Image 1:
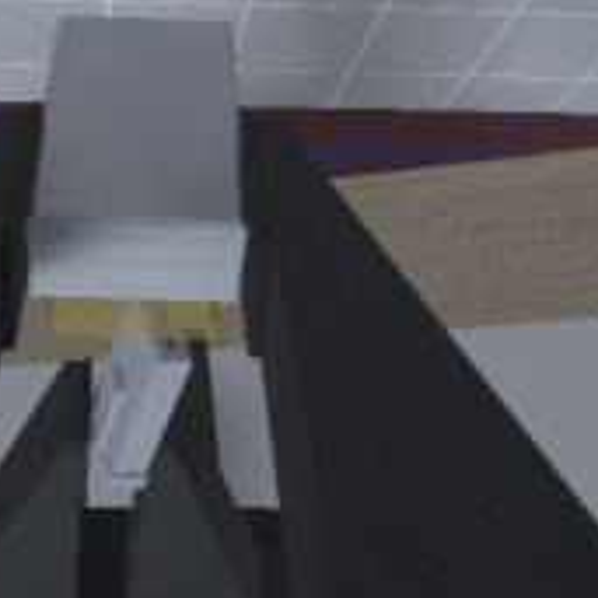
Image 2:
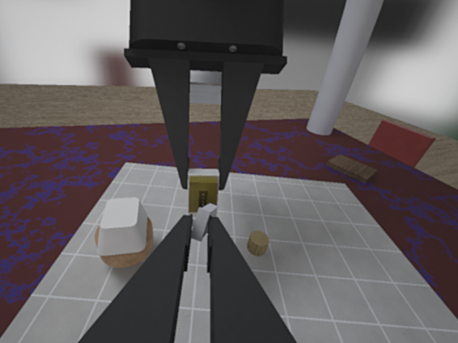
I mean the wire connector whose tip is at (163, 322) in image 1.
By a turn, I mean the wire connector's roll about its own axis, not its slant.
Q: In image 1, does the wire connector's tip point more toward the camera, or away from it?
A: toward
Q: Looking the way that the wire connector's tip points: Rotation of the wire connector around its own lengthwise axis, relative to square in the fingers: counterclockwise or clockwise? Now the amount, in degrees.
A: clockwise, 13°
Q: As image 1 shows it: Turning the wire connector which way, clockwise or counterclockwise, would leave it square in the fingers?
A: clockwise
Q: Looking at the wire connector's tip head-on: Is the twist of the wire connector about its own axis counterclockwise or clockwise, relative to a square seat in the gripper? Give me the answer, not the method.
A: counterclockwise
